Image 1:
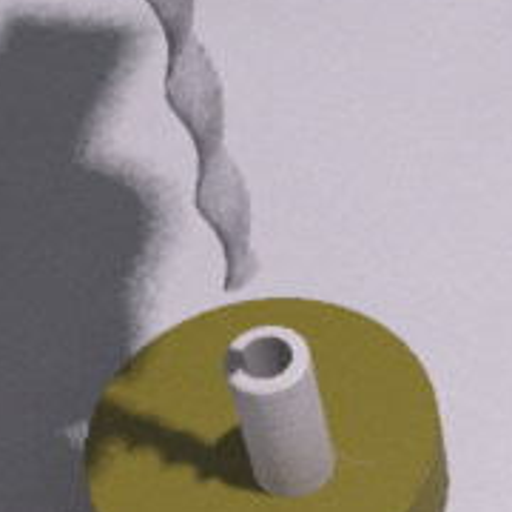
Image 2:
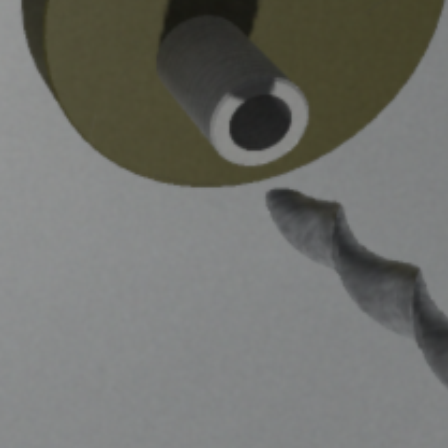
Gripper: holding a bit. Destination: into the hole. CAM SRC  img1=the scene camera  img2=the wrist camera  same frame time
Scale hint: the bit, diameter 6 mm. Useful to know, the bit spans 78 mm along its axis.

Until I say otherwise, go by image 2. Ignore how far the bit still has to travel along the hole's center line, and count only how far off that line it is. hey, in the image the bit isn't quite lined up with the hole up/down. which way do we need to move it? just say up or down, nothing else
up
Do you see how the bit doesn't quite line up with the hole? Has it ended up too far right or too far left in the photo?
It's ended up too far left.
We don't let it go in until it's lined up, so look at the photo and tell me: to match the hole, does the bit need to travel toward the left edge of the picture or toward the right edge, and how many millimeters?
Toward the right edge, 2.7 mm
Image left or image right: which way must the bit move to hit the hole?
Image right
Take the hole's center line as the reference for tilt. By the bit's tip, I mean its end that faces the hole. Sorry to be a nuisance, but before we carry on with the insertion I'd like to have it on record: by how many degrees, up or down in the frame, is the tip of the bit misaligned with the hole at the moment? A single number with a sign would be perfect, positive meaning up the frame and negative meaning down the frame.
-2°
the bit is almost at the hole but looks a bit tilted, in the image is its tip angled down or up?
its tip is angled down.
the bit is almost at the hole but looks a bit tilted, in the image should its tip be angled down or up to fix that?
its tip should be angled up.
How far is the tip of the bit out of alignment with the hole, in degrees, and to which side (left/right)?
4 degrees, left
